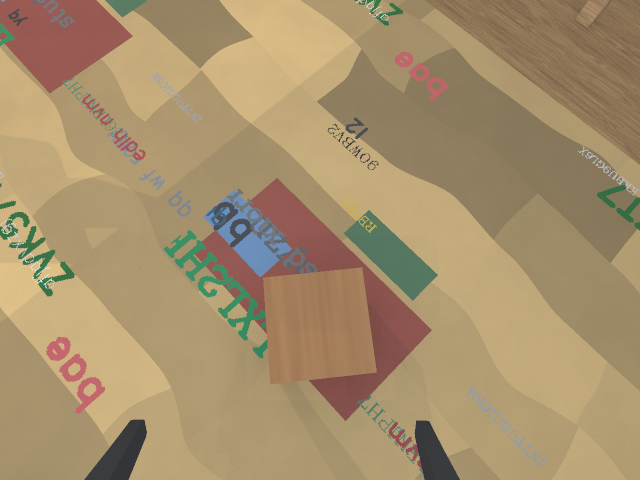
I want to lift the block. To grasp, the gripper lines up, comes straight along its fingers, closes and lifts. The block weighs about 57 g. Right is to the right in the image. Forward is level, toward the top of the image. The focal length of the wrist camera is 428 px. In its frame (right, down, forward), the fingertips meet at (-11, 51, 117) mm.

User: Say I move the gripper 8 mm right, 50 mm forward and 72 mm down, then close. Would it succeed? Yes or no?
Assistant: Yes
